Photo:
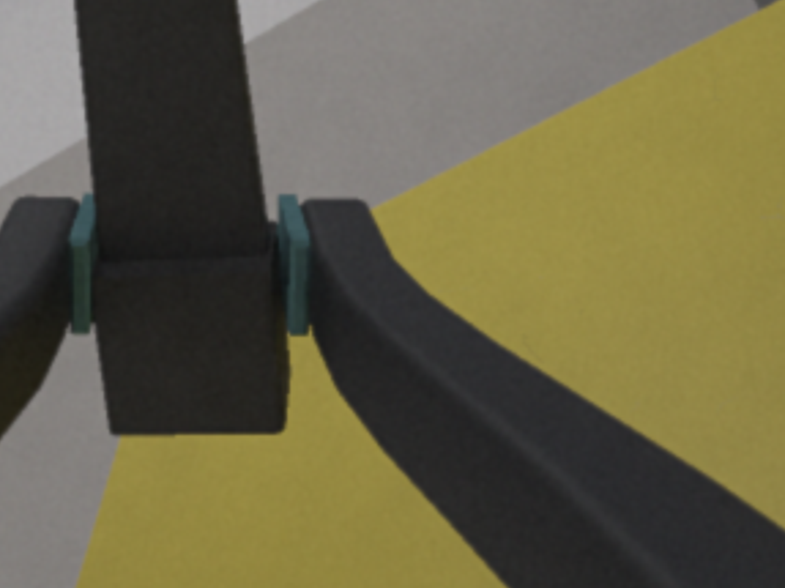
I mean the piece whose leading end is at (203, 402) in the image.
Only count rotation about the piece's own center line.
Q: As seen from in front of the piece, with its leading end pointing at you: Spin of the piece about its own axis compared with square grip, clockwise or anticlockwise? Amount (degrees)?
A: Anticlockwise, 8 degrees
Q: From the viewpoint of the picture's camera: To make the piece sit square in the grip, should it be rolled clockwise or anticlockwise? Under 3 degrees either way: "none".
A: Anticlockwise
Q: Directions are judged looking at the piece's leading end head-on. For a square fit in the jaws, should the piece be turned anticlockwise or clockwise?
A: Clockwise
